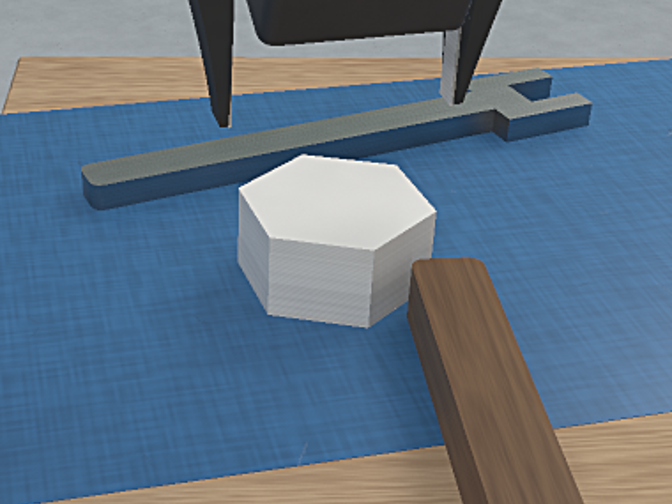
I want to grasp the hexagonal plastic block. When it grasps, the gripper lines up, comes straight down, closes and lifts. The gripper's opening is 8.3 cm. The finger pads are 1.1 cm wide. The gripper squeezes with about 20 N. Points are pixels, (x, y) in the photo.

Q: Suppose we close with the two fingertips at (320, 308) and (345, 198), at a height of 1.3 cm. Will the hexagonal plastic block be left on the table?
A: No.
